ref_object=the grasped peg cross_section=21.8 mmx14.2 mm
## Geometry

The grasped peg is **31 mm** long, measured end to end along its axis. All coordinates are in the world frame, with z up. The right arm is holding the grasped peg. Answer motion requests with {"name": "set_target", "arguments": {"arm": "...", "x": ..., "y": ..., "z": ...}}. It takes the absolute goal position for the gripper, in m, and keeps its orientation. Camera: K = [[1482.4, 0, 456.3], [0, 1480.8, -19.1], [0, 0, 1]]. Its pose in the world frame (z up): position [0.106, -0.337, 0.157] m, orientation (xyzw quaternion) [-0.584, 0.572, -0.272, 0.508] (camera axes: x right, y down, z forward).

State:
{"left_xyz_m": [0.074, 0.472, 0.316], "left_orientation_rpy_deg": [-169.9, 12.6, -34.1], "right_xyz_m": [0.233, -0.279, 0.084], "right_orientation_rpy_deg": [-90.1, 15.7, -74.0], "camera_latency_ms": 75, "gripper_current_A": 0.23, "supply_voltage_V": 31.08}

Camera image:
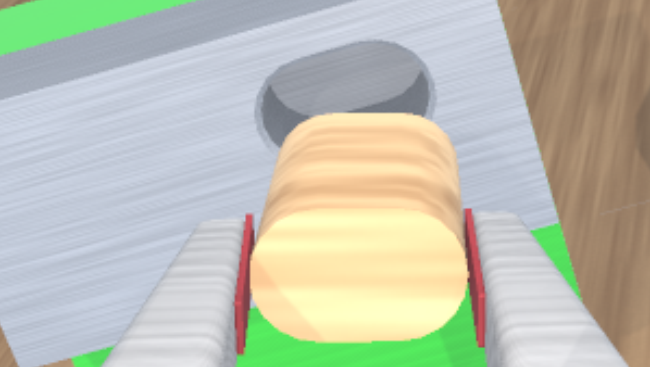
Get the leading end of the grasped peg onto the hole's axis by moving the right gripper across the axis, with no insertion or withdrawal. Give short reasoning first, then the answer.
Now at [0.233, -0.279, 0.084]
Move by [-0.001, 0.003, 0.000]
x: 0.233 - 0.001 = 0.232
y: -0.279 + 0.003 = -0.276
z: 0.084 + 0.000 = 0.084
Answer: {"name": "set_target", "arguments": {"arm": "right", "x": 0.232, "y": -0.276, "z": 0.084}}

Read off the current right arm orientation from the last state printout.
[-90.1, 15.7, -74.0]

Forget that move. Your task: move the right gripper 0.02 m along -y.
{"name": "set_target", "arguments": {"arm": "right", "x": 0.233, "y": -0.299, "z": 0.084}}
